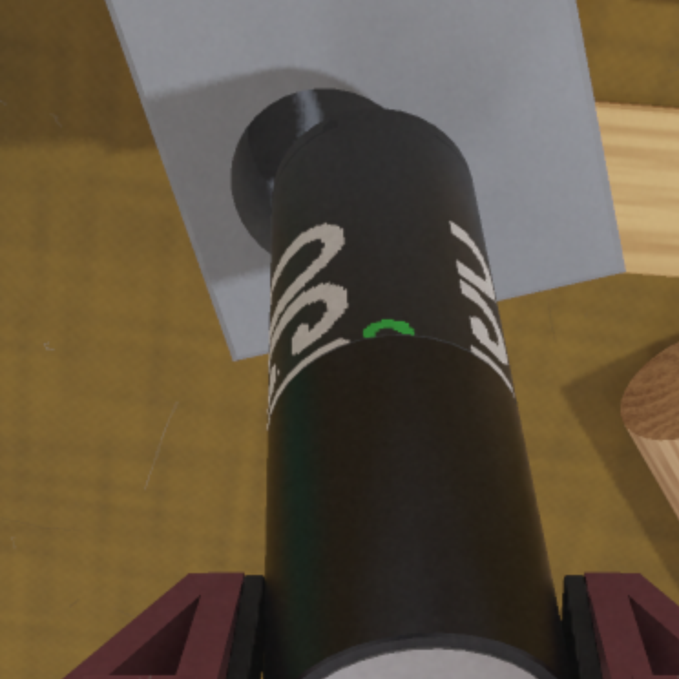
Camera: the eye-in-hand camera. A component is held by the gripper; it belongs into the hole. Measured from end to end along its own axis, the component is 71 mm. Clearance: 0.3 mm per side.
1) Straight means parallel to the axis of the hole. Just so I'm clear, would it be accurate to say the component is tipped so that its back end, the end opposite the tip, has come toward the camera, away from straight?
No
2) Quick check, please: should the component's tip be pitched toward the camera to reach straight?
No
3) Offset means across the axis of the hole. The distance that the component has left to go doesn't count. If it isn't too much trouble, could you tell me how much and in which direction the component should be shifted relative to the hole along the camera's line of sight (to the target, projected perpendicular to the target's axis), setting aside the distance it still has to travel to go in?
3.1 mm away from the camera
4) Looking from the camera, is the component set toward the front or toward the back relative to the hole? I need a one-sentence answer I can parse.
It is set toward the front.
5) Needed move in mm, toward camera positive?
-3.1 mm
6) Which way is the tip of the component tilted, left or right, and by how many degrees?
Left, 5 degrees
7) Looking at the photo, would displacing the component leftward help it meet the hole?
Yes
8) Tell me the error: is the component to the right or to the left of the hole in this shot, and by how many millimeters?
To the right, 5.1 millimeters
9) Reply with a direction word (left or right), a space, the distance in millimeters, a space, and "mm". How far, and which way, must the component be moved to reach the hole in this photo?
left 5.1 mm
